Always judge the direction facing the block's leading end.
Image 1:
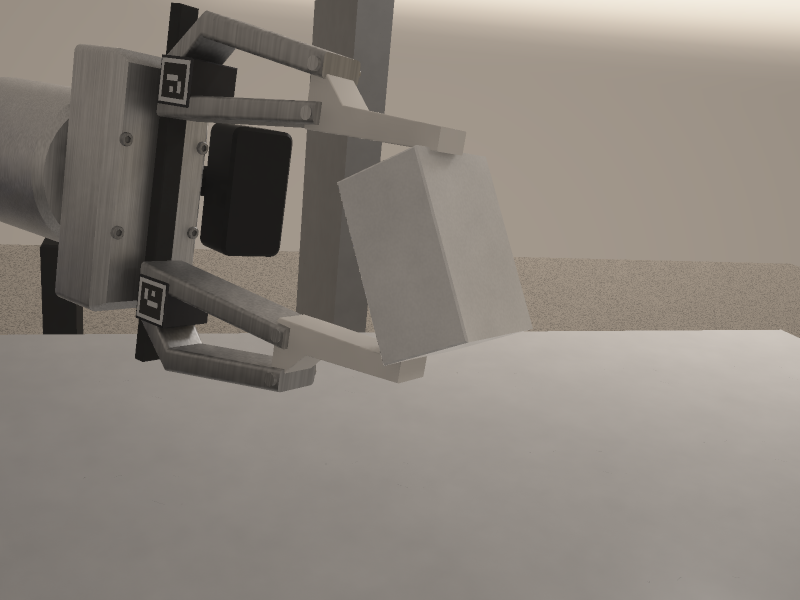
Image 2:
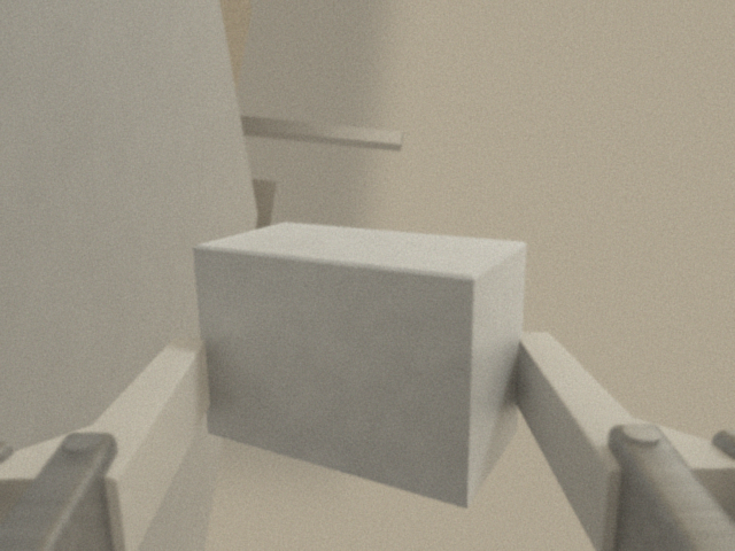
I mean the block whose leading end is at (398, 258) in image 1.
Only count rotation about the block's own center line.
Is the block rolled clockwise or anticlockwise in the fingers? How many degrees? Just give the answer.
29° anticlockwise
